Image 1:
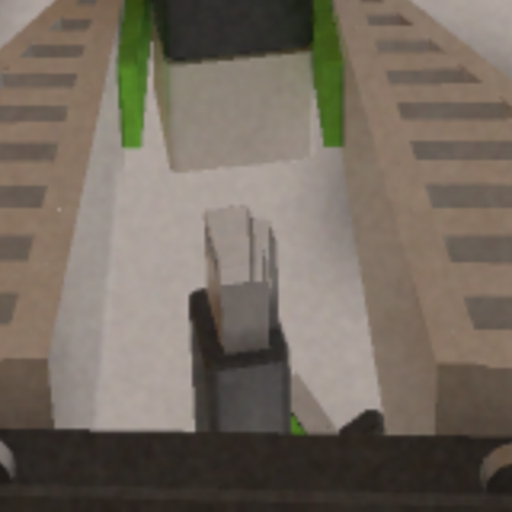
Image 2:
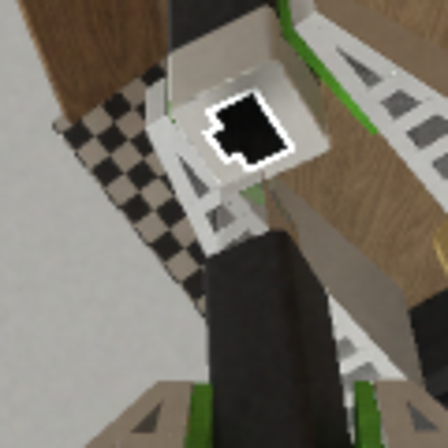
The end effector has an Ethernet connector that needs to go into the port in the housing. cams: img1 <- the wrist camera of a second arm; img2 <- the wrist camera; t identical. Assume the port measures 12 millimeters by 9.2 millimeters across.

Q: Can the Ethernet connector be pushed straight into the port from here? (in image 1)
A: Not yet. Twist the Ethernet connector 2° counterclockwise, as seen from its tail end. Then push it straight in.
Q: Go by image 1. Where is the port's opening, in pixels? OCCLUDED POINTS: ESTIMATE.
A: (230, 121)
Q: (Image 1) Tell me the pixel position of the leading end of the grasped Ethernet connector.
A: (234, 233)
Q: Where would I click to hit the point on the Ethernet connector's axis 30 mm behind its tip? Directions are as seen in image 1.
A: (240, 403)
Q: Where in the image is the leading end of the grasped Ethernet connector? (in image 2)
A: (258, 205)
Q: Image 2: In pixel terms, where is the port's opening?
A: (251, 130)
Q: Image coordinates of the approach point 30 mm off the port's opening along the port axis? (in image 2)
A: (263, 259)
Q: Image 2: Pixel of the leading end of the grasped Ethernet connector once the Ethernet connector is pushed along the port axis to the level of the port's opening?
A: (251, 131)
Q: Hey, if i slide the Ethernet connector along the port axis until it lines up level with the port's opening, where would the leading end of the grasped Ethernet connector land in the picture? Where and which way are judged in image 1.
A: (230, 122)
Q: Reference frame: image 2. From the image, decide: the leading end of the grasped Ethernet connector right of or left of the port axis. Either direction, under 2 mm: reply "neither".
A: neither
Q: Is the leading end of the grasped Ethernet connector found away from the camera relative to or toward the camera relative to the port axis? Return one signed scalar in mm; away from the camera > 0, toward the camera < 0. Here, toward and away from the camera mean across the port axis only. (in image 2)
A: 0
